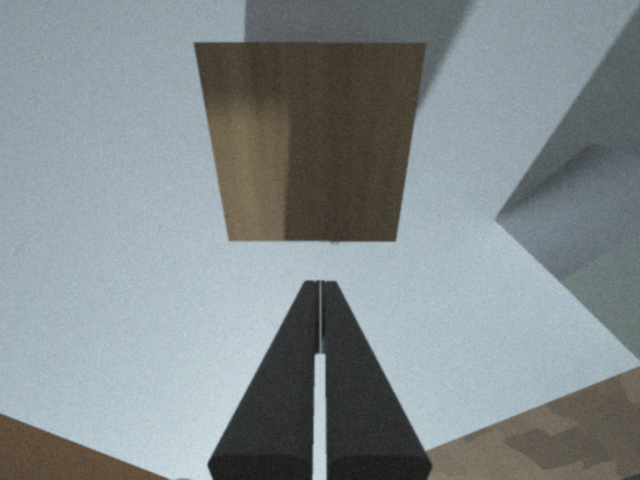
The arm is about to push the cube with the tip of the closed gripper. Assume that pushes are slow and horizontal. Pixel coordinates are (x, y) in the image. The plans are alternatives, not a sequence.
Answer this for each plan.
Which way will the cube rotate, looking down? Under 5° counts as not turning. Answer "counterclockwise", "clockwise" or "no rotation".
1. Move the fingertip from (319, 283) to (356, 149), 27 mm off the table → counterclockwise
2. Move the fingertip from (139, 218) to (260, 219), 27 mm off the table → counterclockwise
